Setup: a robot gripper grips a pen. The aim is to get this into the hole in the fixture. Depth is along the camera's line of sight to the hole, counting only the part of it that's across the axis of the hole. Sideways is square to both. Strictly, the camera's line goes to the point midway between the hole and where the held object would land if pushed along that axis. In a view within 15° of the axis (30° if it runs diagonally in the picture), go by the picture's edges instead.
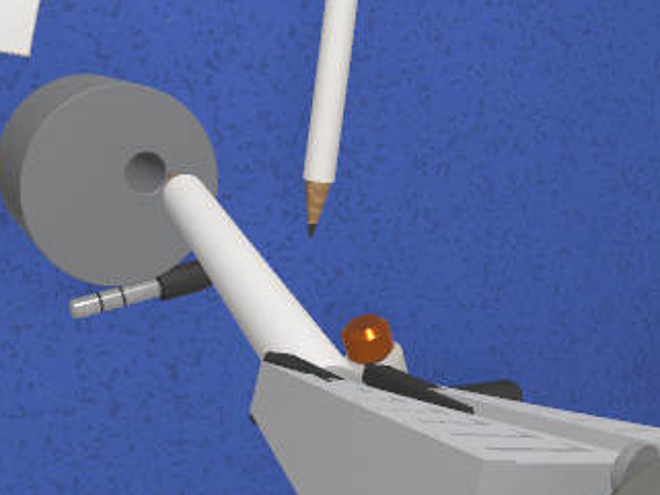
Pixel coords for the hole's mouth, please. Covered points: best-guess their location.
[146, 173]
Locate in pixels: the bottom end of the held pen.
[170, 174]
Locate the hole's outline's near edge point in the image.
[128, 164]
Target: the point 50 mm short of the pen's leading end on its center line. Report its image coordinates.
[210, 232]
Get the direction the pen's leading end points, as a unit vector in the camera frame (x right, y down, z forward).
[-0.26, -0.24, 0.94]
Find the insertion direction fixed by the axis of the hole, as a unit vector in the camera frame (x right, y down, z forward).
[-0.40, -0.14, 0.91]
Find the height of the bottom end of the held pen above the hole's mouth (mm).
9.0 mm
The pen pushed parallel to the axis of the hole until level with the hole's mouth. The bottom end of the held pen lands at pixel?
[159, 169]
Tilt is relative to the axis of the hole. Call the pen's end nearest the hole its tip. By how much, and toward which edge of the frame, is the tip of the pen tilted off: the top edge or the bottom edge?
9° toward the top edge
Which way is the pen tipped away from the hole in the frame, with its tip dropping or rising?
rising
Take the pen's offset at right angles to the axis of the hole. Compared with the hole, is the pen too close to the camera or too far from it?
Too far
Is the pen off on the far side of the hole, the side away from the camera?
Yes
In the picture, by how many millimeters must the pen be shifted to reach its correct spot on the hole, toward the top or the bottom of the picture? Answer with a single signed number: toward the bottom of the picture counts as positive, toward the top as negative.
+2.5 mm
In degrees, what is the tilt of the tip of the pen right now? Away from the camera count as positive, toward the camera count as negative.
+5°
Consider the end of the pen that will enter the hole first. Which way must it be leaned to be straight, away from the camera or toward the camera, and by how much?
Toward the camera, 5°
